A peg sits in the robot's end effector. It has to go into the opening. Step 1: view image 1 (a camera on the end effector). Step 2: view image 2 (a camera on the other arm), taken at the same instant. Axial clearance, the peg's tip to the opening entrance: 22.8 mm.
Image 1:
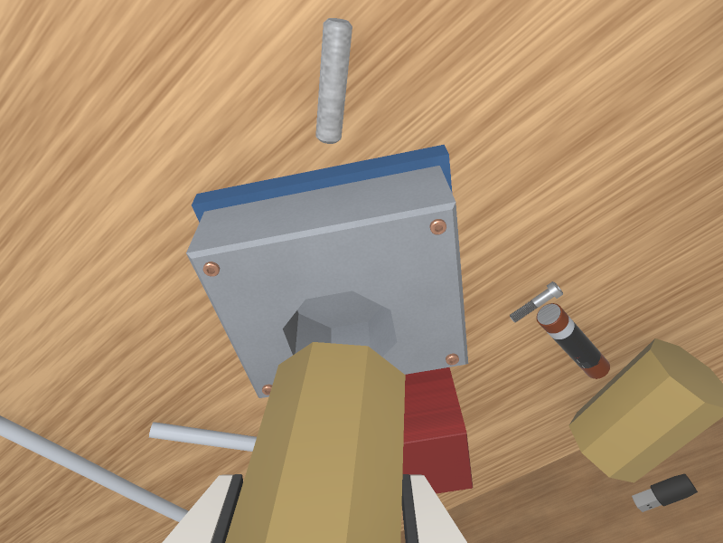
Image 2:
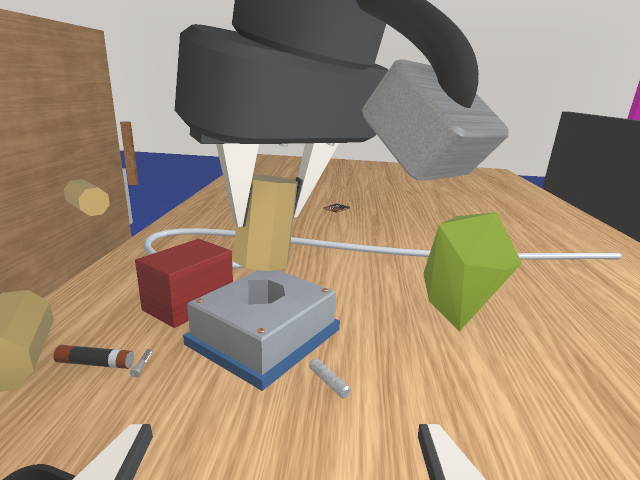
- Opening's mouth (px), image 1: (340, 335)
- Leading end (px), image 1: (341, 386)
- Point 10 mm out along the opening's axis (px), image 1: (341, 359)
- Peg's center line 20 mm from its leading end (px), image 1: (331, 454)
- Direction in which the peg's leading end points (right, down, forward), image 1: [0.10, -0.61, 0.78]
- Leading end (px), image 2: (261, 261)
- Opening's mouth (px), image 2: (258, 291)
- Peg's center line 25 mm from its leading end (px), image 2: (265, 223)
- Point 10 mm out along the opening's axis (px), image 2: (258, 277)
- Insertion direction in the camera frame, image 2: [-0.05, 0.92, 0.38]
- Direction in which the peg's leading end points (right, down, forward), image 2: [-0.13, 0.96, 0.26]
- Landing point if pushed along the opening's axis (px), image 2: (261, 292)
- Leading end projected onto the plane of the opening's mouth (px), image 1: (340, 328)
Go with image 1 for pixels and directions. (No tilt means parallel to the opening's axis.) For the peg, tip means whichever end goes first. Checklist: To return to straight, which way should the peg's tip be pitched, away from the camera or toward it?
The tip should be pitched 2° away from the camera.
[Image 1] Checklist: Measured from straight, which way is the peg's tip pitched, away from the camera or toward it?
The tip is pitched 2° toward the camera.
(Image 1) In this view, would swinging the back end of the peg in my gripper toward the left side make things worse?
Yes
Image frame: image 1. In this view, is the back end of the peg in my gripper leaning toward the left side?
Yes
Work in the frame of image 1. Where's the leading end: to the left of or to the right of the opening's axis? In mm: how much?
Left, 0.1 mm
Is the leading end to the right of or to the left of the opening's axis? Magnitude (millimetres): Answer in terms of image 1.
Left, 0.1 mm
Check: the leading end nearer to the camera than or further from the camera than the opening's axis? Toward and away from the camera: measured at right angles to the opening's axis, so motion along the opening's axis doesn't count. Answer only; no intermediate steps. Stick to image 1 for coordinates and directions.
Nearer
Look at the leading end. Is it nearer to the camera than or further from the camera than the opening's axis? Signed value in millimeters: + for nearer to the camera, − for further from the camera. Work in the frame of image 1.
3.0
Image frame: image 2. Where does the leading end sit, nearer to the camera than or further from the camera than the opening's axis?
Nearer
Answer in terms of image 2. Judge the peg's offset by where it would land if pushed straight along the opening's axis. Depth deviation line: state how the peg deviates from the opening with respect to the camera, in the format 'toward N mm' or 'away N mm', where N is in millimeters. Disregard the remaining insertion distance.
toward 2.4 mm
